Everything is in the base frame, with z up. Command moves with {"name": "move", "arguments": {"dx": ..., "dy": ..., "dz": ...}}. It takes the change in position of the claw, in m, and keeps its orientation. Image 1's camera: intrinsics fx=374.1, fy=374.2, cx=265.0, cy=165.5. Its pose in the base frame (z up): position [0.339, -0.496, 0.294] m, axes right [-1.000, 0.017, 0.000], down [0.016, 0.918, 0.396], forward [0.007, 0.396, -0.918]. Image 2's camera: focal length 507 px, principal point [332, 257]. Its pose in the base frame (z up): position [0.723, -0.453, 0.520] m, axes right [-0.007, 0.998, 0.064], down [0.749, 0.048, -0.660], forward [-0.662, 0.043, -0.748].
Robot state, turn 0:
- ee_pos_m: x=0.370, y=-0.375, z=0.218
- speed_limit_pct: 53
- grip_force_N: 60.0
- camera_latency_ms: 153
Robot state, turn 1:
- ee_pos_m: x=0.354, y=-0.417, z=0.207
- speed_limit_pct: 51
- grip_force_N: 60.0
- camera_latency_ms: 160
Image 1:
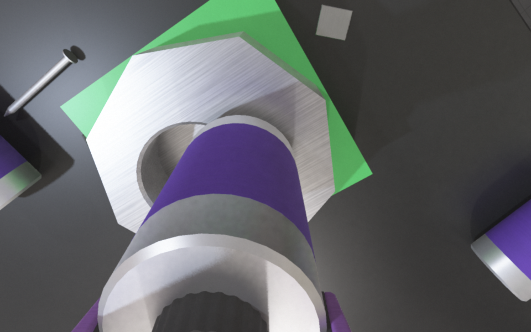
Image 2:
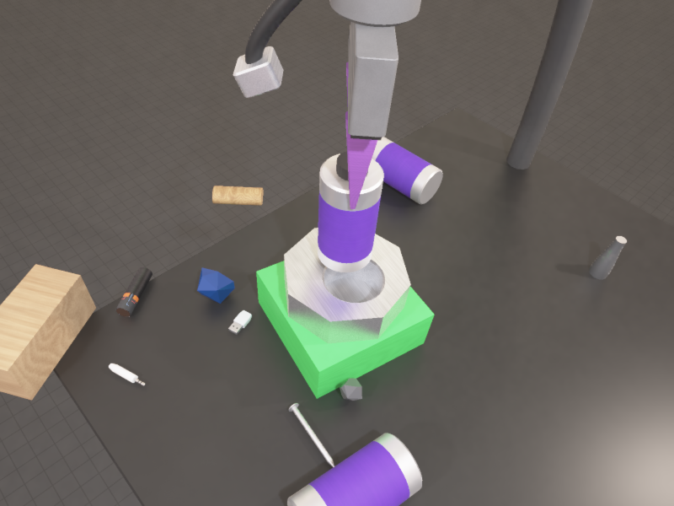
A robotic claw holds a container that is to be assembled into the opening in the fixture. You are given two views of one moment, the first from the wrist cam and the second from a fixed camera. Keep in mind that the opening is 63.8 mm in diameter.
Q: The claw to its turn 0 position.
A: {"name": "move", "arguments": {"dx": 0.016, "dy": 0.042, "dz": 0.011}}

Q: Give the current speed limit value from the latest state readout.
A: 51%

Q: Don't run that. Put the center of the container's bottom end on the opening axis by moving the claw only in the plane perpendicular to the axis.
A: {"name": "move", "arguments": {"dx": 0.026, "dy": 0.010, "dz": 0.000}}
